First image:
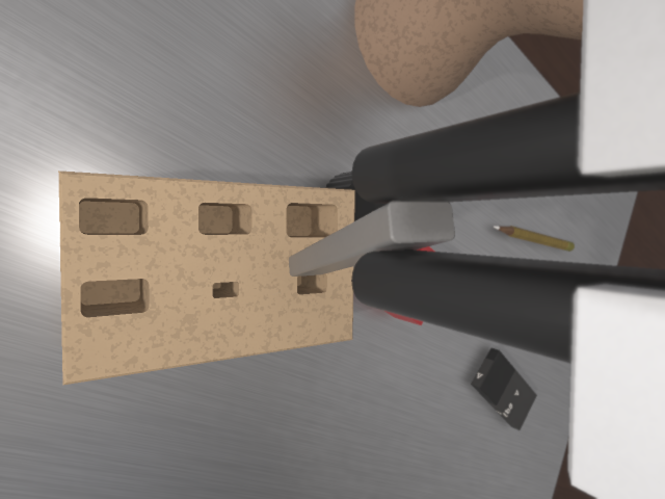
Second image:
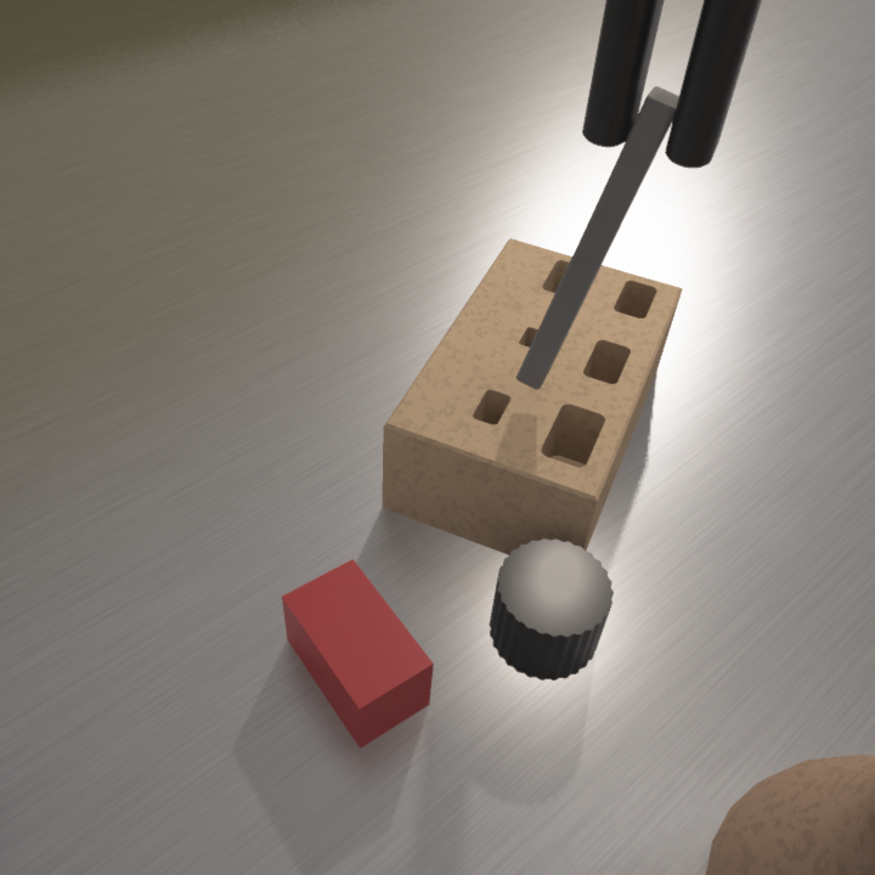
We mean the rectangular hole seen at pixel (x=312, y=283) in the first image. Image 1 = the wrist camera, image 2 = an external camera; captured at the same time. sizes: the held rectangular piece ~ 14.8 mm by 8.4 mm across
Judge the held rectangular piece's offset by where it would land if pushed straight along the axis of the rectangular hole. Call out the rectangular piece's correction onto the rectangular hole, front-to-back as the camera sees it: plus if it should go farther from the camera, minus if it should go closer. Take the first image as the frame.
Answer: +10.6 mm

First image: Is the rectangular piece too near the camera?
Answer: Yes

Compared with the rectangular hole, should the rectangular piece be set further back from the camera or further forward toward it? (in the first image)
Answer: Further back

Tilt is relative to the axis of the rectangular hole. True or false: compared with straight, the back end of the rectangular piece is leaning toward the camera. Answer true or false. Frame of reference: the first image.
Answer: true

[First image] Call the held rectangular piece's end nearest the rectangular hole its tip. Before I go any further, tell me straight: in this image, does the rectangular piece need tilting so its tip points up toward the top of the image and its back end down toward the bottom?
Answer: Yes

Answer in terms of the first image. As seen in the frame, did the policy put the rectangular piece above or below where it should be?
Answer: Above

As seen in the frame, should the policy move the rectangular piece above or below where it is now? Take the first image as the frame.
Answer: Below
